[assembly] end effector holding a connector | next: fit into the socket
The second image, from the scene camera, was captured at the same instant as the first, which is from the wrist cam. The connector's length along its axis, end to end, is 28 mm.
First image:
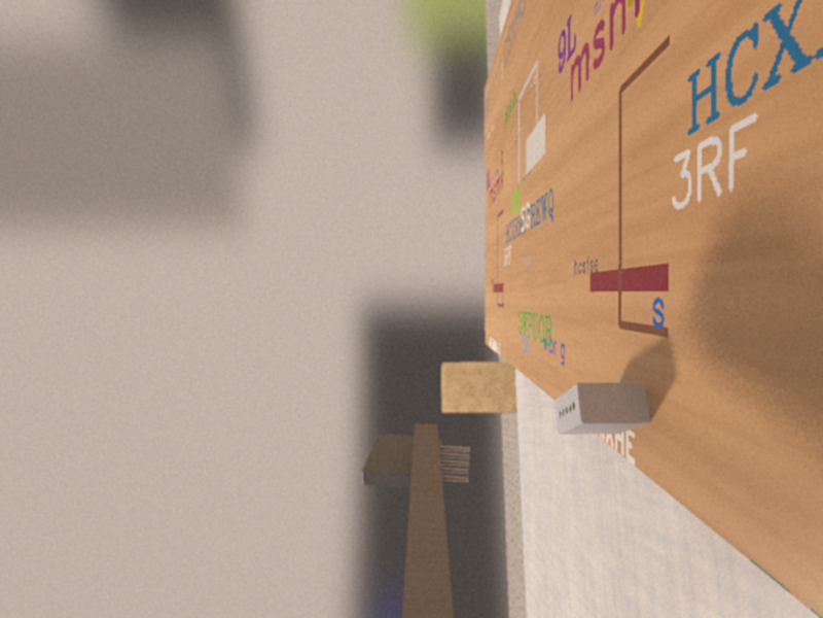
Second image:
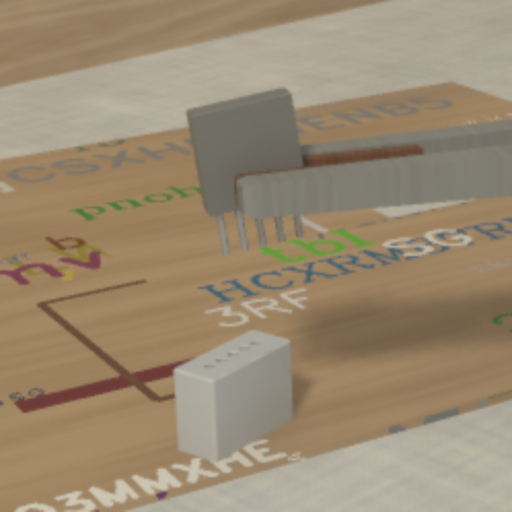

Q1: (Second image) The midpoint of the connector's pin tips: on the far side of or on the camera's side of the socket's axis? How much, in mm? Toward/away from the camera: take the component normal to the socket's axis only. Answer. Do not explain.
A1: 13.3 mm to the camera's side
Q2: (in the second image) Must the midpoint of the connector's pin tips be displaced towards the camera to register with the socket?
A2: No
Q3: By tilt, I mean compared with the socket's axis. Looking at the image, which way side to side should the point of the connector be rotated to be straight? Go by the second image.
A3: Left
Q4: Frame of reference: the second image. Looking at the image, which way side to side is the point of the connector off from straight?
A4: Right
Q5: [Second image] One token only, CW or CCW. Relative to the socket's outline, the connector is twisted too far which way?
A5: CW
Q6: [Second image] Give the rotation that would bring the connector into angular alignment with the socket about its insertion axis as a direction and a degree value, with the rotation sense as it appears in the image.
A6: anticlockwise 37 deg
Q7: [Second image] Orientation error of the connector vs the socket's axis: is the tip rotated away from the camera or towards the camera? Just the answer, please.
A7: Away
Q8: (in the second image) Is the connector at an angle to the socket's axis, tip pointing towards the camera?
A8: No
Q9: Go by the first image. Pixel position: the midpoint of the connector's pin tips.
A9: (469, 463)
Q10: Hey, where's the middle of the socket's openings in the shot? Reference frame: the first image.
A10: (566, 410)
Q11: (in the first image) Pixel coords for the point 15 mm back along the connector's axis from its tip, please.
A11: (415, 460)
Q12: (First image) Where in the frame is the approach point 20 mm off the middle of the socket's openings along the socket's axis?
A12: (493, 410)
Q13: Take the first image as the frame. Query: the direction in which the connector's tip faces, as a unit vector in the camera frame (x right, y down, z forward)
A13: [0.99, 0.01, -0.15]
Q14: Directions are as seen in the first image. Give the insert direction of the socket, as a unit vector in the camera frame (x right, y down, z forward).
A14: [1.00, -0.01, -0.01]
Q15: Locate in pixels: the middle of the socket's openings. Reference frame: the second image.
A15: (233, 353)
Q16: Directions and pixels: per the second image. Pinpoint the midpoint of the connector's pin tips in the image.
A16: (263, 245)
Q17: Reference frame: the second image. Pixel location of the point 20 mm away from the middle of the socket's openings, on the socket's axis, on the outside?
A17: (229, 256)
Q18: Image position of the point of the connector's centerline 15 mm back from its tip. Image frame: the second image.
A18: (250, 168)
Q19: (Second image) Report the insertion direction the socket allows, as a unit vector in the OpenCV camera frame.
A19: [0.03, 0.96, 0.29]
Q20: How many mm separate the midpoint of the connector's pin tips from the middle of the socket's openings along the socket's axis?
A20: 26.6 mm
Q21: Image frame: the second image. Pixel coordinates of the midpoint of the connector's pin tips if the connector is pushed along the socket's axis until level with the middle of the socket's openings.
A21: (268, 380)
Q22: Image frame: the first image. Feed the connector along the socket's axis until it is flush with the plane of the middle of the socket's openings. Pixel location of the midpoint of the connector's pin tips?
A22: (566, 463)
